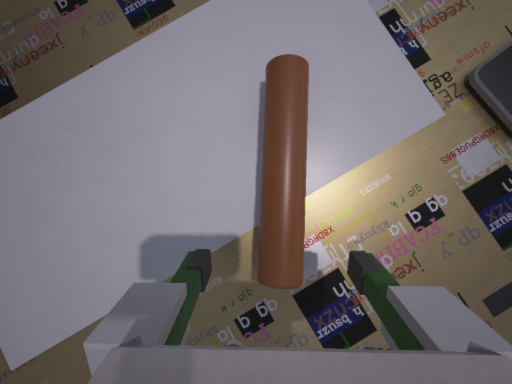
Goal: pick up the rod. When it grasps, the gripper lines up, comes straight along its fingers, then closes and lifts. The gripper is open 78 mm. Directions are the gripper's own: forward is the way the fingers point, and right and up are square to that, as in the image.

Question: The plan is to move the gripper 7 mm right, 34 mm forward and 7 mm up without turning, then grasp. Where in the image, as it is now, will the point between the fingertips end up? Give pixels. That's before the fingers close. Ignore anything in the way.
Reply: (285, 226)

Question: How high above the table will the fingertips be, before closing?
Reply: 35 mm

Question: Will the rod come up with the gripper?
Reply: No

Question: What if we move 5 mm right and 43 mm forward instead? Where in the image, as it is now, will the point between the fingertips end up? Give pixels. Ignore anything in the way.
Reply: (281, 229)

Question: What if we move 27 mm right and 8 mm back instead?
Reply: (330, 270)

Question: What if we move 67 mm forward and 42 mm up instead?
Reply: (274, 169)

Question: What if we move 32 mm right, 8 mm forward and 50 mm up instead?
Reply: (338, 172)

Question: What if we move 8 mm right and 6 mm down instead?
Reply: (293, 270)

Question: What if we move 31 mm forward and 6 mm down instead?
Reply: (275, 244)
